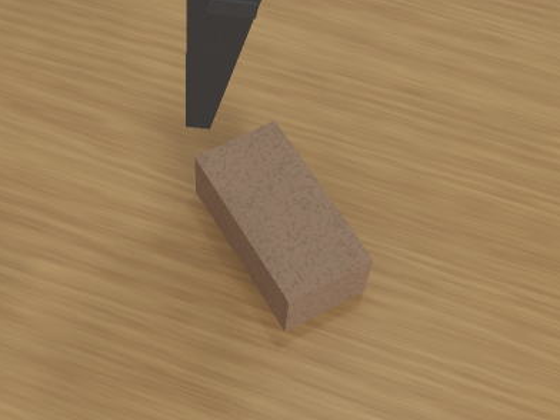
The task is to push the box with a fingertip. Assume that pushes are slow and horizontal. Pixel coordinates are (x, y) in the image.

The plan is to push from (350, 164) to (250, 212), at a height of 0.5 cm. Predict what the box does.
It slides, and turns counterclockwise by about 35° (seen from above).
